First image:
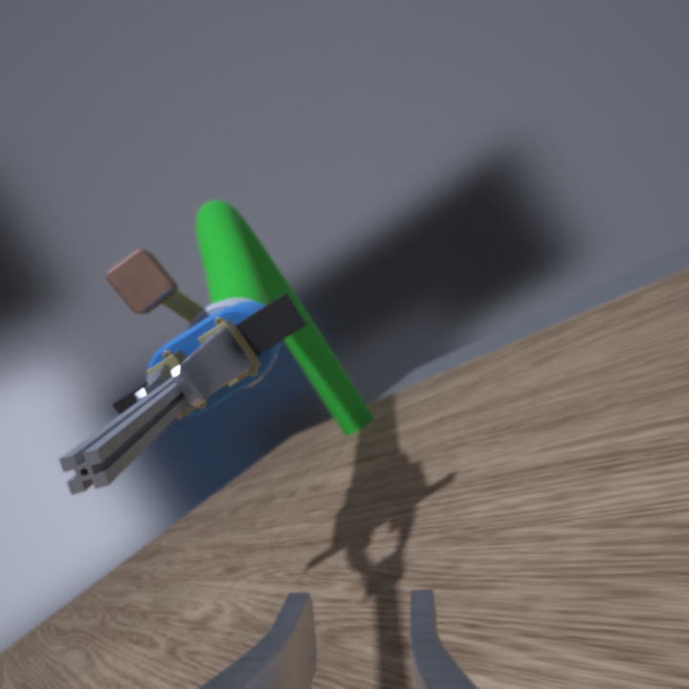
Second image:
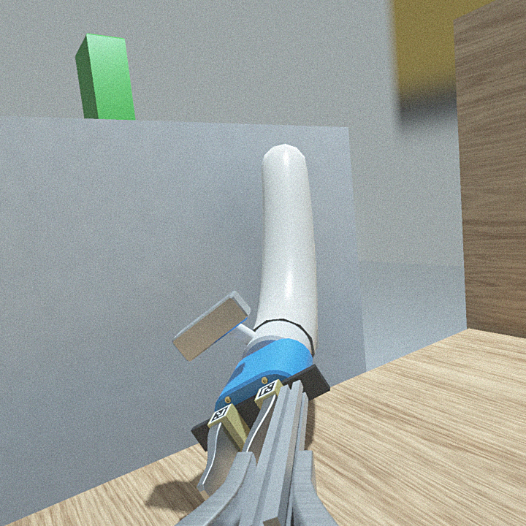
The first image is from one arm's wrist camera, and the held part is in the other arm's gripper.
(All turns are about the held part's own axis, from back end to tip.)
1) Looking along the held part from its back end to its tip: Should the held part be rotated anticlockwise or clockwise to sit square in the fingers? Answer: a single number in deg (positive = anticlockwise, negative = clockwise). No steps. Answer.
-18
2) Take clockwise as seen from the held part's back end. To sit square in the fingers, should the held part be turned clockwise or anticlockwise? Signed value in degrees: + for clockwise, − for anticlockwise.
18
